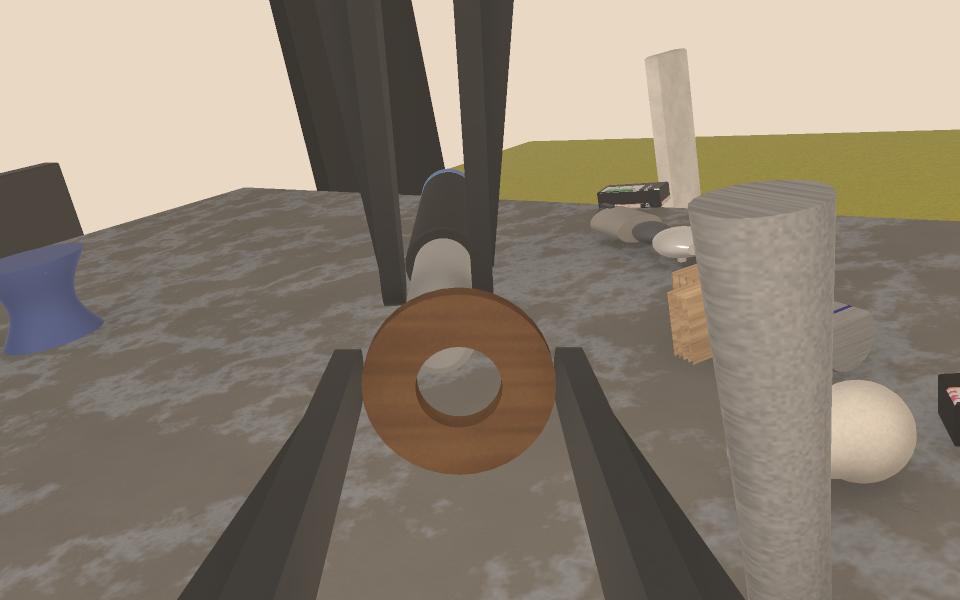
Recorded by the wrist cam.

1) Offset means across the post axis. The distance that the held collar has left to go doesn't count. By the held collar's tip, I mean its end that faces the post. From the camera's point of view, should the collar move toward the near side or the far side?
Toward the near side.
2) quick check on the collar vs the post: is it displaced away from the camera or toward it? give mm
away from the camera, 5.3 mm
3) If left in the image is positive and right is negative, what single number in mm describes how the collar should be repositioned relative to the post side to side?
+4.8 mm
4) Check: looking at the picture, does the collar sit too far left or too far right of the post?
Too far right
